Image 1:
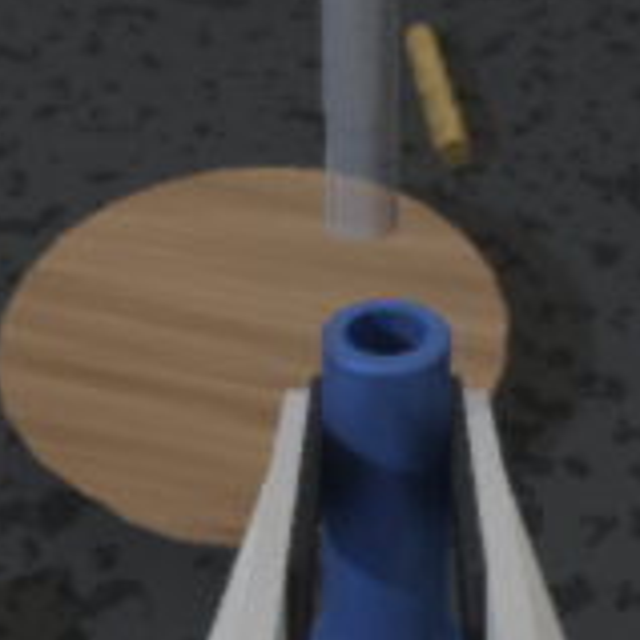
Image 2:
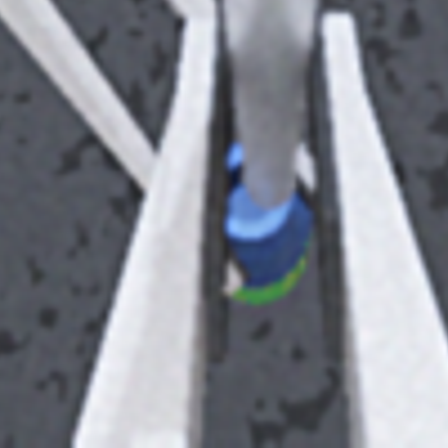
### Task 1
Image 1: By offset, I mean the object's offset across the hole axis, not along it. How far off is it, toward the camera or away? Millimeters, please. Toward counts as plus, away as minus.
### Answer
-1.9 mm
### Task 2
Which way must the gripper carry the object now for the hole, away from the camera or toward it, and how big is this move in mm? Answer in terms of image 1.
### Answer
Toward the camera, 1.9 mm.
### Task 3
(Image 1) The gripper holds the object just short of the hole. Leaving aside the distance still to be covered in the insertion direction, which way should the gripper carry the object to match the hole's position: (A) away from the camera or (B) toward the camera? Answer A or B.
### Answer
B
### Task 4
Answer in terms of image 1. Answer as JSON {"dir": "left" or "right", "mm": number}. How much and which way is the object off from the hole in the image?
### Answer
{"dir": "left", "mm": 2.3}
